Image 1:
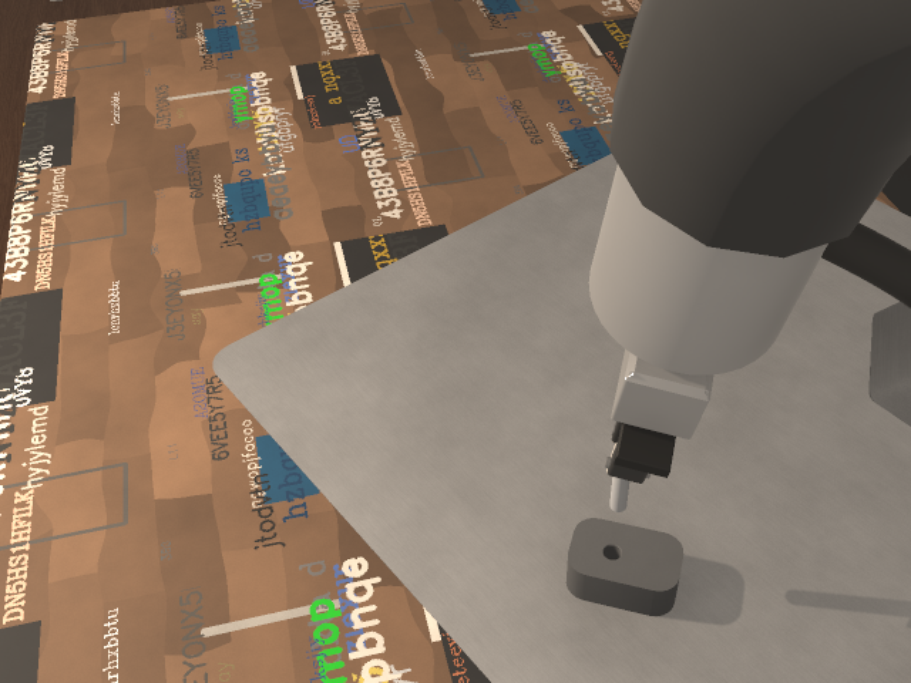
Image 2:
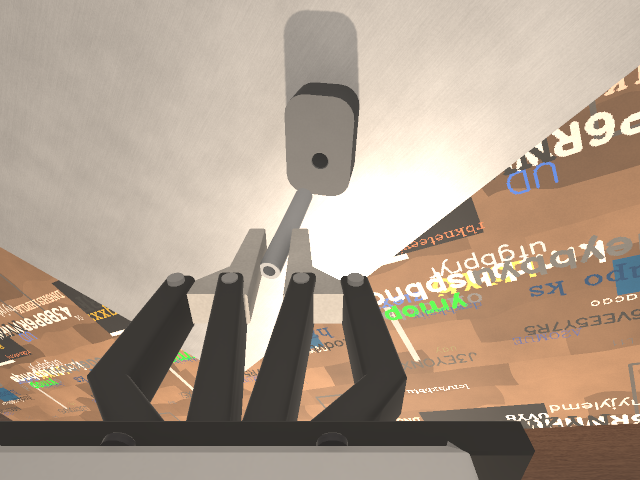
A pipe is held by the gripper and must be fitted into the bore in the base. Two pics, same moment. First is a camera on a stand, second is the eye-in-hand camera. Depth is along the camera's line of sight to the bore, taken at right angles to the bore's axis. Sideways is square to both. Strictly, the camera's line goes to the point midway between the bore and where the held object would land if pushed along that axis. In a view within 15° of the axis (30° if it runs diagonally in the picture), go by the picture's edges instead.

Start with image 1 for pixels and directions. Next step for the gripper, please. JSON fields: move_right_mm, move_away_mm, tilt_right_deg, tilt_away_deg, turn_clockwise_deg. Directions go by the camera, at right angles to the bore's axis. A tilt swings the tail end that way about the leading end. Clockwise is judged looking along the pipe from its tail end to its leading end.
{"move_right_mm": -0.1, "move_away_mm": 0.2, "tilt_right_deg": 0, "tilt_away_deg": 0, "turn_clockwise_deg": 0}
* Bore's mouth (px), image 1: (612, 552)
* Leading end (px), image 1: (618, 505)
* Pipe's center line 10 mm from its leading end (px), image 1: (619, 491)
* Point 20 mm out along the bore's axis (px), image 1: (615, 526)
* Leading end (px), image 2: (303, 195)
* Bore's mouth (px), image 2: (319, 160)
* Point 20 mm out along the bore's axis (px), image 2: (311, 179)
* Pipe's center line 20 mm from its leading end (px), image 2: (292, 221)
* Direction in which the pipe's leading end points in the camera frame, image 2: [0.20, -0.60, 0.77]
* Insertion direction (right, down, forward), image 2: [0.20, -0.60, 0.78]
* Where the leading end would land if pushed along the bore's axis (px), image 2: (320, 160)
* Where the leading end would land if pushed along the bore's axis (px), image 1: (612, 552)

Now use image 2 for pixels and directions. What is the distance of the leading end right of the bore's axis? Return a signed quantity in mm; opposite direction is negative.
0.2
